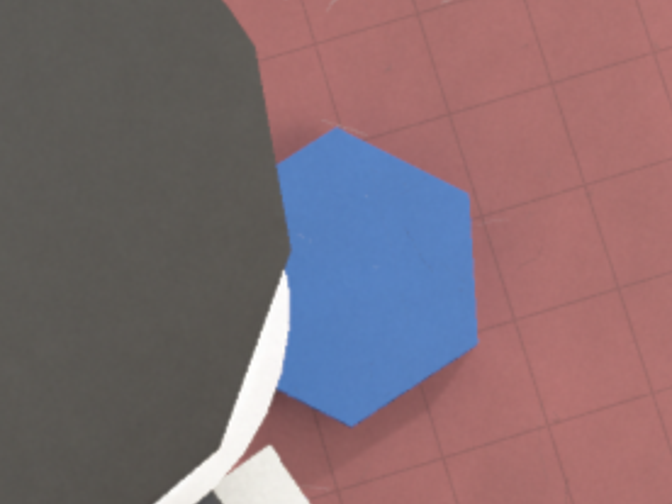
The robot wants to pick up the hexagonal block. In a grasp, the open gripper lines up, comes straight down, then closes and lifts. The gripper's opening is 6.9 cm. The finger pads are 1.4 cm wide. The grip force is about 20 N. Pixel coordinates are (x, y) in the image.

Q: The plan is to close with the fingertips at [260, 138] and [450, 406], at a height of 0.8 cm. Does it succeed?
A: Yes.
